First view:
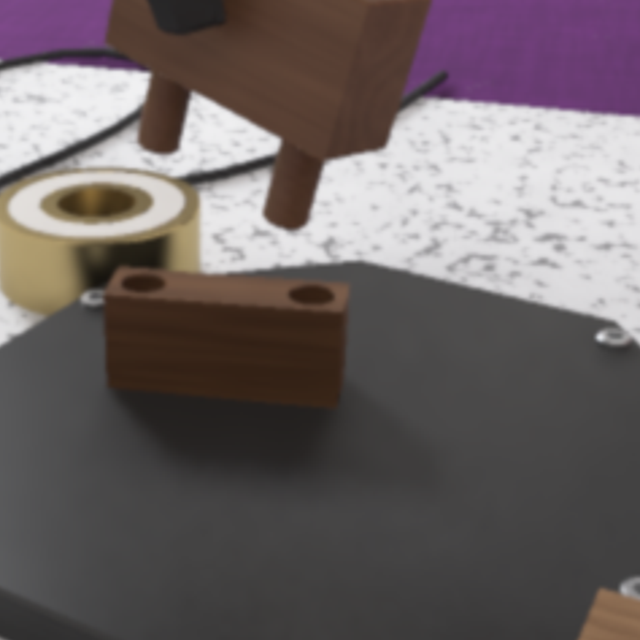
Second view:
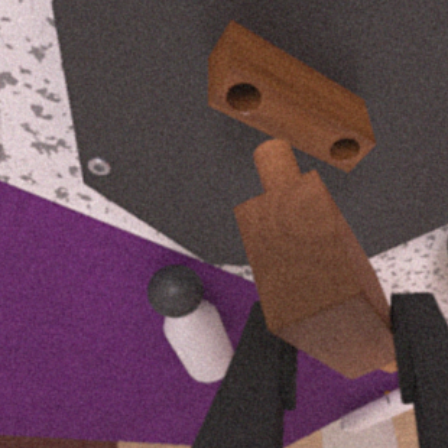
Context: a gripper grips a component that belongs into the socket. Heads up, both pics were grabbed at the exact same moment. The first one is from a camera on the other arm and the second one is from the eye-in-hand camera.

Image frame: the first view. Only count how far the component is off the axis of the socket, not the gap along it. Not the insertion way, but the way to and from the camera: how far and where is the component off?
1.6 mm too close to the camera
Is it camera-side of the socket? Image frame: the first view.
Yes.
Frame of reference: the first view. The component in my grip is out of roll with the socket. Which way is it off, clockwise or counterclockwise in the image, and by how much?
Clockwise, by 33°.
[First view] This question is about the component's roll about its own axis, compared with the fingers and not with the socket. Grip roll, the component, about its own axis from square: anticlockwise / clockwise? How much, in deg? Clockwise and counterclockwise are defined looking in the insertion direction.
15 degrees anticlockwise
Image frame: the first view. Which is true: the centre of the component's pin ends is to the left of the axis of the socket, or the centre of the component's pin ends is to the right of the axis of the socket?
left
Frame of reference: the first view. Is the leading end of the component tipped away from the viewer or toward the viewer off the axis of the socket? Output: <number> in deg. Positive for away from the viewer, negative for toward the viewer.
2
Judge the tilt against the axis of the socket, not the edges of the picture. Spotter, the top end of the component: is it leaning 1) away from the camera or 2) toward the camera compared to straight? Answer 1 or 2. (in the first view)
2
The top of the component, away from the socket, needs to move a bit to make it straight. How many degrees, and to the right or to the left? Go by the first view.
13° to the left
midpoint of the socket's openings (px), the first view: [226, 288]
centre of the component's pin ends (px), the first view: [218, 183]
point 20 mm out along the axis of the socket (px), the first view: [228, 166]
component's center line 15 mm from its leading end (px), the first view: [241, 87]
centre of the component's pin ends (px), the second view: [297, 188]
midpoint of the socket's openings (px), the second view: [298, 126]
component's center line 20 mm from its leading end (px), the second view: [328, 271]
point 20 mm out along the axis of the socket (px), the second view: [308, 192]
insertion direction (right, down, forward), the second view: [-0.16, -0.82, 0.55]
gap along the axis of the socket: 17.9 mm
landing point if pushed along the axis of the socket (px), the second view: [289, 129]
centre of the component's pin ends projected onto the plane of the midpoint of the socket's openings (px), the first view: [217, 292]
